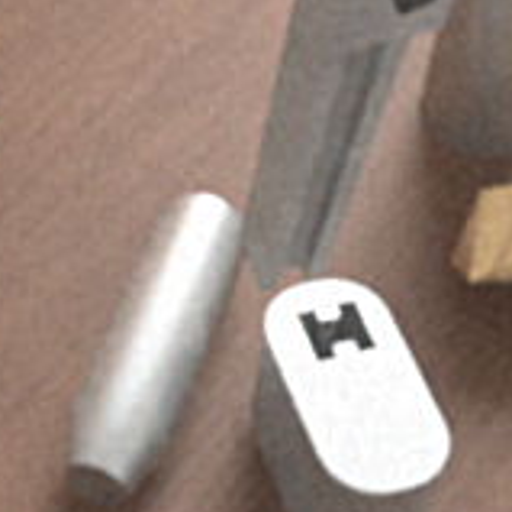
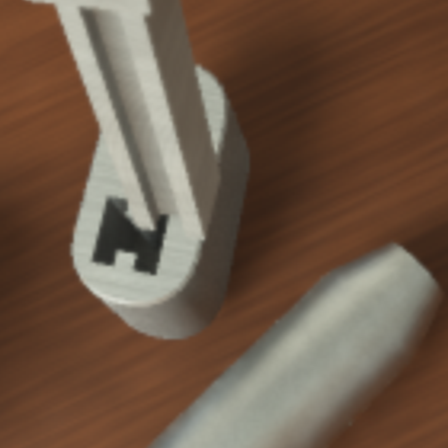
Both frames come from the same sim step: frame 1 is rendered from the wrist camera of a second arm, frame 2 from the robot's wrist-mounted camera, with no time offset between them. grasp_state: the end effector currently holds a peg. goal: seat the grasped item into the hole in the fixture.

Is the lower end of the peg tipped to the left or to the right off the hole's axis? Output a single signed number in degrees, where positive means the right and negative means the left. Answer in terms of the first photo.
-5

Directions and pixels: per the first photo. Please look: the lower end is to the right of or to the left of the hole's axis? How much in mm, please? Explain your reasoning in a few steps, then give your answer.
Lower end at (280, 256), hole at (336, 330)
Gap along the axis ≈ 26.0 mm
Pushed straight in, it lands at (265, 350)
Its miss has a component of 66.0 px to the left
Scale that way ≈ 5.22 px/mm
Offset = 66.0 / 5.22 = 12.6 mm
Answer: 12.6 mm left

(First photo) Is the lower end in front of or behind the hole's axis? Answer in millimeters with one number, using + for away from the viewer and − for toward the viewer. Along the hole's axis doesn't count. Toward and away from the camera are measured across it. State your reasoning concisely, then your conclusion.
The first photo: lower end at (280, 256), hole at (336, 330)
The second photo: lower end at (179, 202), hole at (131, 234)
Let g be the gap along the axis, d the offset away from the first photo's camera, and s the offset to the right in the first photo
s ≈ -12.7 mm
In the first photo it looks 10.3 mm out along the axis: 0.64 g + 0.77 d + 0.03 s = 10.3
In the second photo it looks 9.4 mm across the axis (right is positive): -0.99 d - 0.14 s = 9.4
Solving: g = 26.0 mm, d = -7.7 mm
Answer: -7.7

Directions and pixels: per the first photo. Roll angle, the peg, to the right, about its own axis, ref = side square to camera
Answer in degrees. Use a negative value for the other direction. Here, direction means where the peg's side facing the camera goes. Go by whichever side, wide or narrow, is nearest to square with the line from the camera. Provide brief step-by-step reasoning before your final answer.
Across its lower end, its midline runs from (248, 263) to (311, 248)
Square to the camera, that would run from (248, 246) to (312, 265)
So it's rolled about 33° to the right
Answer: 33

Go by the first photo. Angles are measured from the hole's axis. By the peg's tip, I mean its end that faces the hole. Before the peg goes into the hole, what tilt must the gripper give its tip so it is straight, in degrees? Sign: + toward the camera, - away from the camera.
+10°
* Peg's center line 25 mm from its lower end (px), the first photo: (306, 168)
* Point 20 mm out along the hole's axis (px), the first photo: (353, 259)
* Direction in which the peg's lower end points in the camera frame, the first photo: [-0.07, 0.31, 0.95]
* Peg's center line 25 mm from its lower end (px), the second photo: (154, 119)
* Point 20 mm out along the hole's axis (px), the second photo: (104, 201)
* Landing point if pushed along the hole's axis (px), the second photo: (207, 245)

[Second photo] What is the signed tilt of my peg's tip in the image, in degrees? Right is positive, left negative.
-3°
